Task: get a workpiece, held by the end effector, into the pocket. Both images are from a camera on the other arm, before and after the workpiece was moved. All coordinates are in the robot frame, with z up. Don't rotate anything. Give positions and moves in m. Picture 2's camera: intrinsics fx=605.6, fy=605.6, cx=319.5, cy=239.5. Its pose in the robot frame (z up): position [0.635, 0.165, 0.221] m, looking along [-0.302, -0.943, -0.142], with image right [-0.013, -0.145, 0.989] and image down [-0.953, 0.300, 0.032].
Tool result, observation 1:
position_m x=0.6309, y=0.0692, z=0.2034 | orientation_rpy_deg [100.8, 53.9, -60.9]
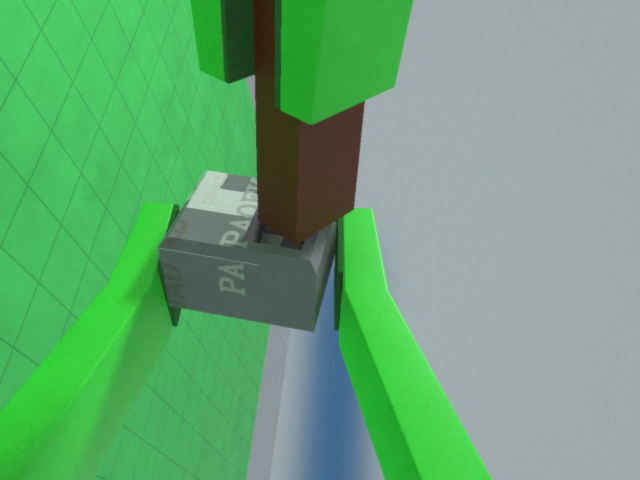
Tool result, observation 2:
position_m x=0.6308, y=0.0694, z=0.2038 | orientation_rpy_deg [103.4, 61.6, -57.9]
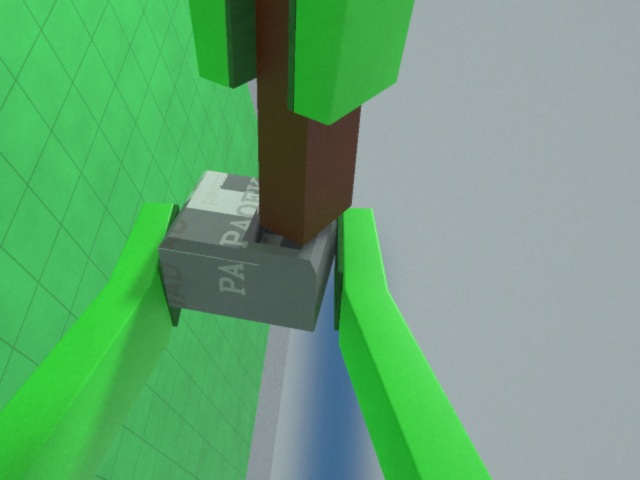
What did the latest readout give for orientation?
[103.4, 61.6, -57.9]
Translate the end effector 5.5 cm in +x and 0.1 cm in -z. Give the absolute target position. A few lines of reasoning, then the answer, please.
Now at x=0.6308, y=0.0694, z=0.2038
Move by x=0.0550, y=0.0000, z=-0.0010
x: 0.6308 + 0.0550 = 0.6858
y: 0.0694 + 0.0000 = 0.0694
z: 0.2038 - 0.0010 = 0.2028
So: x=0.6858, y=0.0694, z=0.2028
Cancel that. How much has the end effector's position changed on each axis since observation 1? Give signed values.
x=-0.0001, y=0.0002, z=0.0004
